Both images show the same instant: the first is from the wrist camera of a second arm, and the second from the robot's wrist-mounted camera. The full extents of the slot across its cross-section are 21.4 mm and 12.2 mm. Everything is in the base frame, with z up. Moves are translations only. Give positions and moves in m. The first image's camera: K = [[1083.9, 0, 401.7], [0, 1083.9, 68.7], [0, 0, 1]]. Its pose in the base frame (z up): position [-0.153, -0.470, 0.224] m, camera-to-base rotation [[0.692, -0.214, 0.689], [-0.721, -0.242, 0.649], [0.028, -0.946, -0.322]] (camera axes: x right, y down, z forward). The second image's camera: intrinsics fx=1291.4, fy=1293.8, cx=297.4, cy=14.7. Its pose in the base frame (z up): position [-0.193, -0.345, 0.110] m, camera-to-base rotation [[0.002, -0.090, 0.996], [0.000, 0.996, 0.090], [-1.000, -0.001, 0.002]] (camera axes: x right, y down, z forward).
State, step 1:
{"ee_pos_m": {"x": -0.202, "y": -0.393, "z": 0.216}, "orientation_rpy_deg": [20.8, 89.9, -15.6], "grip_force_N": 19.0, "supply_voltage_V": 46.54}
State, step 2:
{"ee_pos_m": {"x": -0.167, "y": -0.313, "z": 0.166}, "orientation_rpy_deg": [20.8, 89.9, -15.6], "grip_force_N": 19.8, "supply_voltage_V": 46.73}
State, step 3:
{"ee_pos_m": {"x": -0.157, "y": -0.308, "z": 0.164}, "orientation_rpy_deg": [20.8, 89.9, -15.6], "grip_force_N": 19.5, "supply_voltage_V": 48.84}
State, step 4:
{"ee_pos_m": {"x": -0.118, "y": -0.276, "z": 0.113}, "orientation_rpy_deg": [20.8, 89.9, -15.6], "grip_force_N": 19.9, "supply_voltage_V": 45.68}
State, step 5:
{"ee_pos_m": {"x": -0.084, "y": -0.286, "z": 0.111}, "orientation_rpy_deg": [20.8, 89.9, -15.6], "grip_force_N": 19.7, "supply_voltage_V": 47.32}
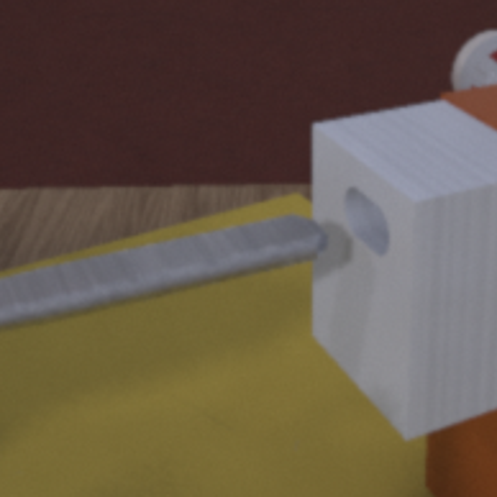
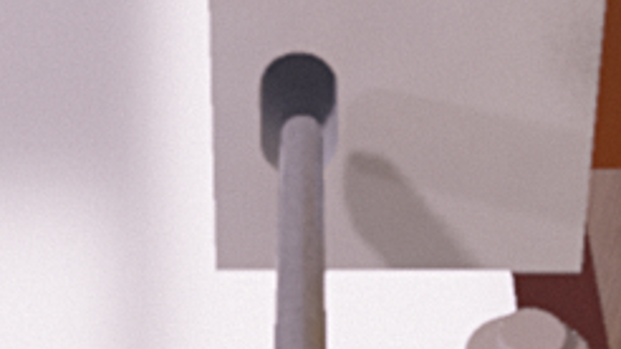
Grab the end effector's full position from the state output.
{"x": -0.084, "y": -0.286, "z": 0.111}
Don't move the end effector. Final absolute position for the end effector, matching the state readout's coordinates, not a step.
{"x": -0.084, "y": -0.286, "z": 0.111}
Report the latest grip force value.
19.7 N
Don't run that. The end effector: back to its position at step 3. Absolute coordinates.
{"x": -0.157, "y": -0.308, "z": 0.164}
